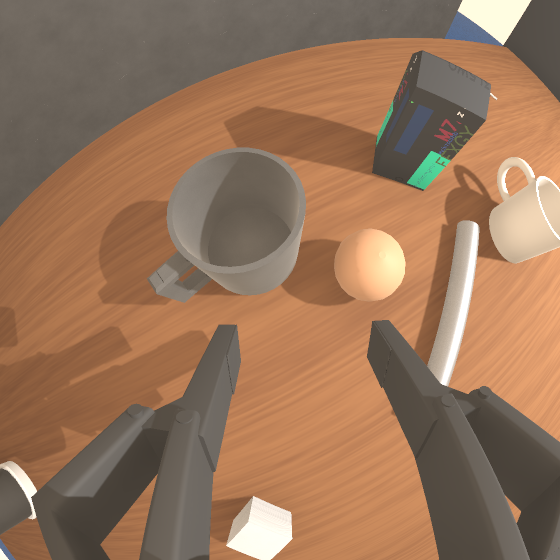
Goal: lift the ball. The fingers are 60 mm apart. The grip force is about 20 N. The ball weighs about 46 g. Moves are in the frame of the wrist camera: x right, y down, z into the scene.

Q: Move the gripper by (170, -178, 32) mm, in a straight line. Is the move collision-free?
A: No

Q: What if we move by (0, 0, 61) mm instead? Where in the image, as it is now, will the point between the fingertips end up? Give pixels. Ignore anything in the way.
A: (296, 321)

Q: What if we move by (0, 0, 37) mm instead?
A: (299, 328)

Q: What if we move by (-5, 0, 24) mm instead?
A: (292, 332)

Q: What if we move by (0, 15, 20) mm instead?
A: (301, 360)
